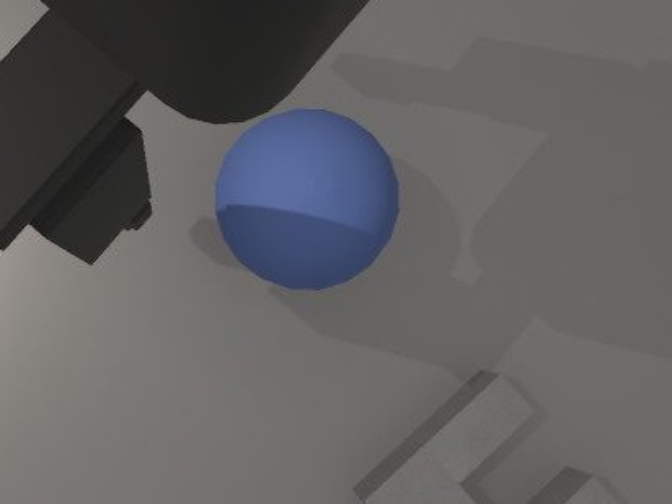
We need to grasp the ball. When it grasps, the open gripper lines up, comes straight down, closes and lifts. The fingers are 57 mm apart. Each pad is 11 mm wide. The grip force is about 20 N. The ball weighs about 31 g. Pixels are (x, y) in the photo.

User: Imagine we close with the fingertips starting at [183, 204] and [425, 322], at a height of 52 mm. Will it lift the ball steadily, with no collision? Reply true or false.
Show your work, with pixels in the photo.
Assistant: Way in: clear.
Between the pads: nothing. They close 10 mm short of it.
Answer: false
